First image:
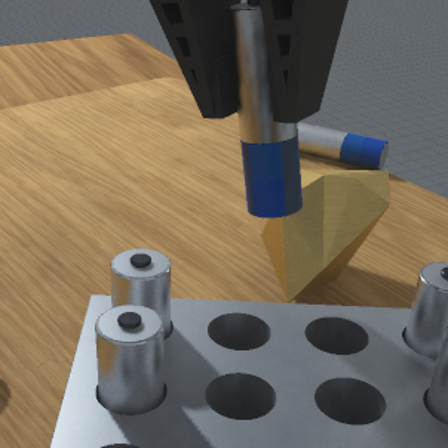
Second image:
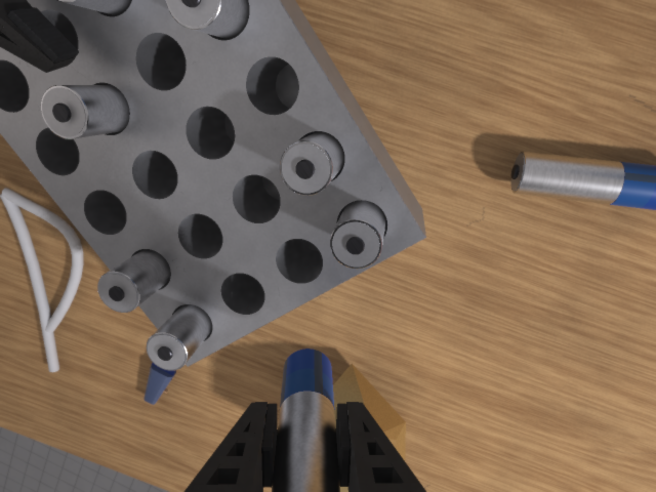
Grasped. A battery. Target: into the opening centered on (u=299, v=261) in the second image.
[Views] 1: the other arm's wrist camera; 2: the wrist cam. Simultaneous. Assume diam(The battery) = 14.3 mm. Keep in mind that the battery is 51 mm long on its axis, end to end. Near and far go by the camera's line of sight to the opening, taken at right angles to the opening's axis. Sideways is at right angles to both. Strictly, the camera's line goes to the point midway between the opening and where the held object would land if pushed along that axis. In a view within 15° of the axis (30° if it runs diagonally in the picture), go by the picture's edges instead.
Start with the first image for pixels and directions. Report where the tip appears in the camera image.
(275, 208)

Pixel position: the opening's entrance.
(239, 331)

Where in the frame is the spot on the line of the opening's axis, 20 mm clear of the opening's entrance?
(244, 262)

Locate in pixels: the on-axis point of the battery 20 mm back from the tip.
(268, 132)

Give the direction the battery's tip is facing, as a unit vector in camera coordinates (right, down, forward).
[0.12, 0.88, 0.46]

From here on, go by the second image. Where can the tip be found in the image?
(307, 368)

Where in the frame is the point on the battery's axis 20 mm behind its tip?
(307, 415)

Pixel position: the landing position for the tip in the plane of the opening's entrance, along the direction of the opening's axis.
(320, 331)

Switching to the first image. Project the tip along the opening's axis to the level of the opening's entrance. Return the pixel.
(268, 278)

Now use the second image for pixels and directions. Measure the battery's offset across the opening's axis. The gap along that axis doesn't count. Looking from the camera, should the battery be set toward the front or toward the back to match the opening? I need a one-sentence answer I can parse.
It should be set toward the front.

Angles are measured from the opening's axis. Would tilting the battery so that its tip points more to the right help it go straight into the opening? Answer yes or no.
yes

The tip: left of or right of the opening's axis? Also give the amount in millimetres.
16.2 mm right

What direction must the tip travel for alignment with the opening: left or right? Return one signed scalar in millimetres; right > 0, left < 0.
-16.2

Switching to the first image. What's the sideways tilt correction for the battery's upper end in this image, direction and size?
Right, 10°

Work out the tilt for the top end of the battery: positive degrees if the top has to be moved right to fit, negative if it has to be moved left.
+10°
